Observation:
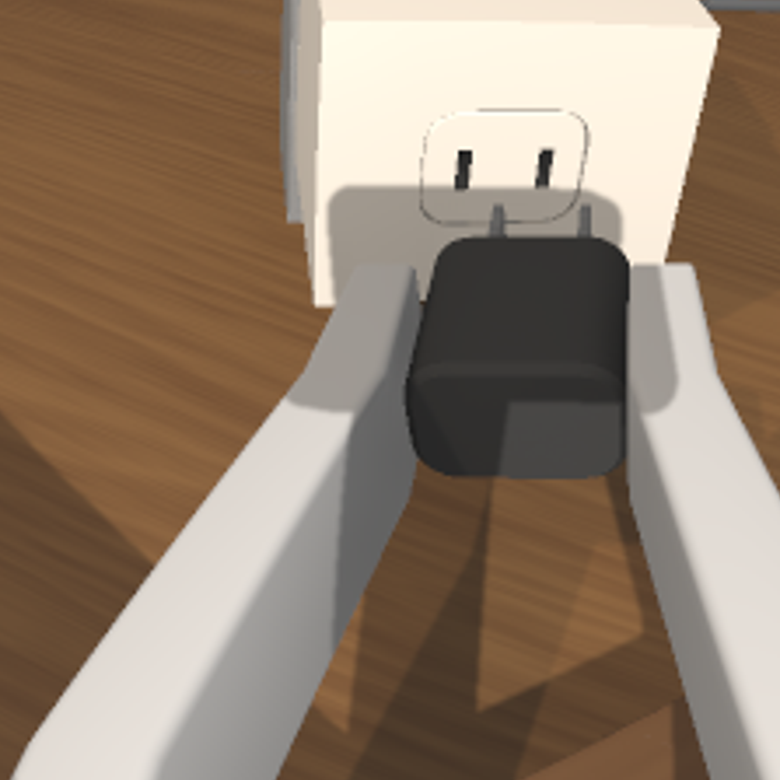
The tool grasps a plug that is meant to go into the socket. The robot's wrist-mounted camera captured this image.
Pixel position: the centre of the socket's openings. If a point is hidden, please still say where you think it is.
(504, 169)

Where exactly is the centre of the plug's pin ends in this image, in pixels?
(543, 220)

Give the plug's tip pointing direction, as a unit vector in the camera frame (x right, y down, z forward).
[0.00, -0.61, 0.79]

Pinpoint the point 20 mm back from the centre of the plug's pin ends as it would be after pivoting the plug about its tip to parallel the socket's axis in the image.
(577, 306)

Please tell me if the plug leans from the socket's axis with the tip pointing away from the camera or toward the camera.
away

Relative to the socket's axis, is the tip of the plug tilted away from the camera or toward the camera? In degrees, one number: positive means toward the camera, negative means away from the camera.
-9

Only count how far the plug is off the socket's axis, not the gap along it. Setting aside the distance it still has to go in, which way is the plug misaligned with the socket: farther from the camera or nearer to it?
Farther

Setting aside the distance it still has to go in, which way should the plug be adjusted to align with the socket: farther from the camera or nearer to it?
Nearer

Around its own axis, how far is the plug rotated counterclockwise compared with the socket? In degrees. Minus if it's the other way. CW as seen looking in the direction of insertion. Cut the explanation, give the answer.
10

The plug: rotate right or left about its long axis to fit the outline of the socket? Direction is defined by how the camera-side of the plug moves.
right

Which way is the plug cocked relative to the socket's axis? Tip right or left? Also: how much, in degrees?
16° right

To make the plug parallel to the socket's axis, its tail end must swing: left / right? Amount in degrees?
16° right

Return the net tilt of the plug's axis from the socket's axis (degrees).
18
